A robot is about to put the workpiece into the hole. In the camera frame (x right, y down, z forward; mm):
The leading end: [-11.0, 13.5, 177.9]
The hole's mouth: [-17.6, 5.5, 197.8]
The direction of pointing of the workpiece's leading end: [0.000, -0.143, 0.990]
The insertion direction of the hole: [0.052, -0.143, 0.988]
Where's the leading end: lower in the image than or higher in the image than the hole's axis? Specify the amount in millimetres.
5 mm lower
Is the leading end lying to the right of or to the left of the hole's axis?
Right
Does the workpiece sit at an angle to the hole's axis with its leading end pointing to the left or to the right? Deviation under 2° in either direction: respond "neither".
Left
